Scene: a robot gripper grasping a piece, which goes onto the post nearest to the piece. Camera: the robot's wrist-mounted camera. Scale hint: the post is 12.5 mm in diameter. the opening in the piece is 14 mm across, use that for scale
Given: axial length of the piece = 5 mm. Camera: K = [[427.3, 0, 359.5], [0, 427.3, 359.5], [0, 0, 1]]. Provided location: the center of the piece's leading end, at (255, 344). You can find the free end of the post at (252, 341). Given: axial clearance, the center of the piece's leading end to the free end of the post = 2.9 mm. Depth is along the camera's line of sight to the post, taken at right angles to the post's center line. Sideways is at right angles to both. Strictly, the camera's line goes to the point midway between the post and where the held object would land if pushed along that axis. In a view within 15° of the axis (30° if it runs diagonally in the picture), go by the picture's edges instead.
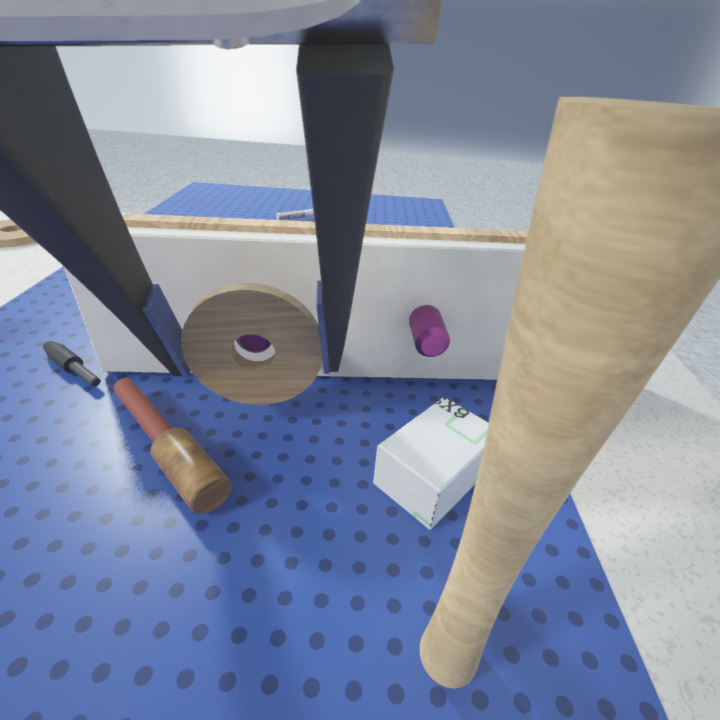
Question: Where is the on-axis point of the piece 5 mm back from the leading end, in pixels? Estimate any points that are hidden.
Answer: (253, 352)
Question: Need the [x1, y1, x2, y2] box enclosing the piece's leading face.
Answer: [186, 282, 322, 395]
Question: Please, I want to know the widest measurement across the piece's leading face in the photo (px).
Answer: 139 px
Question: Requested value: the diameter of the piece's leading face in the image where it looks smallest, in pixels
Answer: 111 px
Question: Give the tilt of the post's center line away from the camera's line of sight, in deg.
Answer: 35°
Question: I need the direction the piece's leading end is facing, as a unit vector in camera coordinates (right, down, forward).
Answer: [-0.05, -0.58, 0.81]
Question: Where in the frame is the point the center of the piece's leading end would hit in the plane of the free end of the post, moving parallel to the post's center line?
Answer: (256, 339)
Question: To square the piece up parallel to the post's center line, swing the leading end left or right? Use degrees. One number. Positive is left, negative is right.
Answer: -1
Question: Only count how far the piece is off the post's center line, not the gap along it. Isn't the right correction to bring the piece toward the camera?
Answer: No
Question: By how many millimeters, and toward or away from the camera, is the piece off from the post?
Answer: 1.1 mm toward the camera.
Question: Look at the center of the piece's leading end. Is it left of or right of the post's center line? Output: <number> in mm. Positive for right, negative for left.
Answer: 1.2
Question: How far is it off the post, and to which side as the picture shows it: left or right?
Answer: 1.2 mm to the right
